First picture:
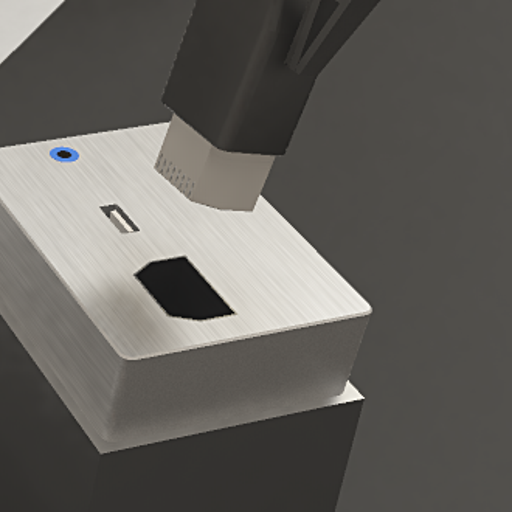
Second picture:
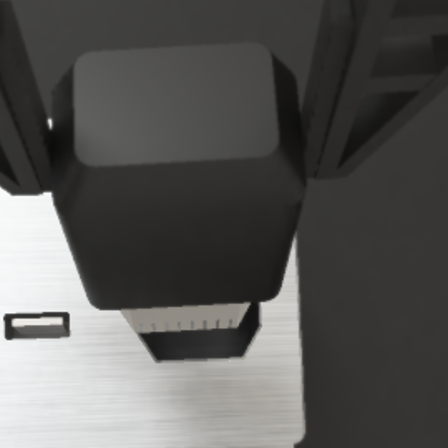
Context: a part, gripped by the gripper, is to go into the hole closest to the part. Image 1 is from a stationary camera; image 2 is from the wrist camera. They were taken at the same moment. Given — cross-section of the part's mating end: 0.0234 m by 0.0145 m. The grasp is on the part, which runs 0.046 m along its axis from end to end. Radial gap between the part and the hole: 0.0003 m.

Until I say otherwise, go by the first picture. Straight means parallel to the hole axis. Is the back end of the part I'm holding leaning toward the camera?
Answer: No.

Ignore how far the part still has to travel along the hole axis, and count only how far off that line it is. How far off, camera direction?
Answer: 4.3 mm too far from the camera.

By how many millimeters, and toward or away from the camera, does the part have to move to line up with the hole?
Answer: 4.3 mm toward the camera.

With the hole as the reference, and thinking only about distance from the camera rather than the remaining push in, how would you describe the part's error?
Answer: Further from the camera than the target

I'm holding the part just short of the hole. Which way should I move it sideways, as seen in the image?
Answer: Right.

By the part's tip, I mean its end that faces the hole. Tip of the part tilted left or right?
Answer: Left
